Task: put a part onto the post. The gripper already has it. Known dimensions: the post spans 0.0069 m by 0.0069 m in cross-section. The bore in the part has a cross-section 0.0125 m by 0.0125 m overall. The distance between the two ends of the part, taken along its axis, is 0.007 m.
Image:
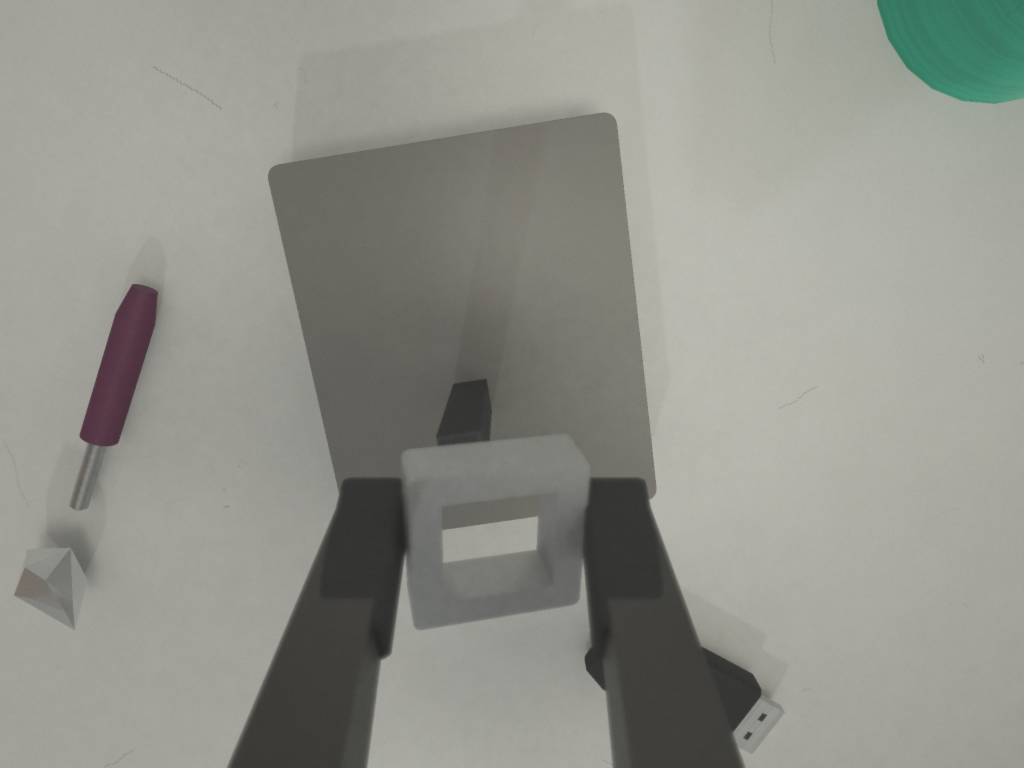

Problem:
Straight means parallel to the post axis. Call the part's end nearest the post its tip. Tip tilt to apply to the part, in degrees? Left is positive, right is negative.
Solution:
-15°

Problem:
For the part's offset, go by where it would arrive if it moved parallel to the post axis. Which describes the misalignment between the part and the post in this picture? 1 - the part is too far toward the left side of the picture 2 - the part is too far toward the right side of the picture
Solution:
2

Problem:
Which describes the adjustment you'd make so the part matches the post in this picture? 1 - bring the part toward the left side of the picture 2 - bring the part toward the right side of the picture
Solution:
1

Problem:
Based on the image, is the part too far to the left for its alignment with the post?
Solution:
No

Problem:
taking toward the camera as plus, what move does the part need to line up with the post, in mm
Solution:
-2.1 mm

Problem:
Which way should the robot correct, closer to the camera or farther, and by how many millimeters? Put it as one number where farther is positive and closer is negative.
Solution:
+2.1 mm

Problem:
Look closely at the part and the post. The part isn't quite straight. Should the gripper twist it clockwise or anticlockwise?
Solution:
anticlockwise

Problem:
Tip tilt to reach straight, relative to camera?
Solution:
9° away from the camera.

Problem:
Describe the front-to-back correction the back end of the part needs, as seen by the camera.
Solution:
Leaning toward the camera
